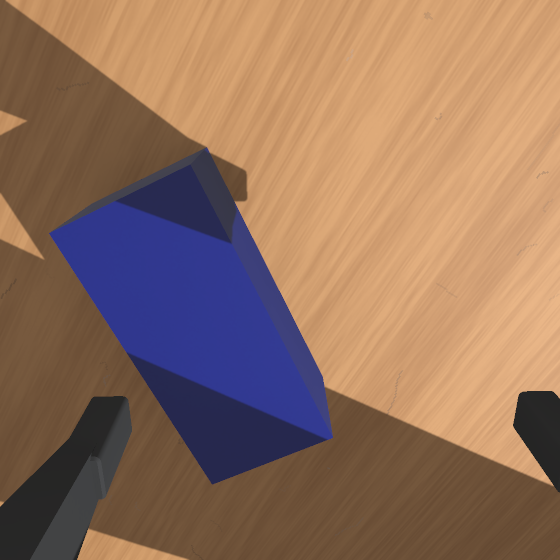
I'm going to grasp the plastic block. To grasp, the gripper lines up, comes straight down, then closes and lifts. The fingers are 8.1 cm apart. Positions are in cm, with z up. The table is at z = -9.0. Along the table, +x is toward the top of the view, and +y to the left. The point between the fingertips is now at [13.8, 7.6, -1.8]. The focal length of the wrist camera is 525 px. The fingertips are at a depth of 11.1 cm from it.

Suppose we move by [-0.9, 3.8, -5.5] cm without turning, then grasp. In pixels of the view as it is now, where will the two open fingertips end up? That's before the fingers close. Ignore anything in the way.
[56, 333] and [314, 331]

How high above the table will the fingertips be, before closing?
1.7 cm

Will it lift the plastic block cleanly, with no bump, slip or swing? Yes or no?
Yes

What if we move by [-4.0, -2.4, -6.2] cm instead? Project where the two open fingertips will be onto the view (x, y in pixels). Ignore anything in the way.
[255, 403] and [487, 400]

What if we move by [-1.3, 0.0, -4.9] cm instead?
[175, 353] and [439, 350]
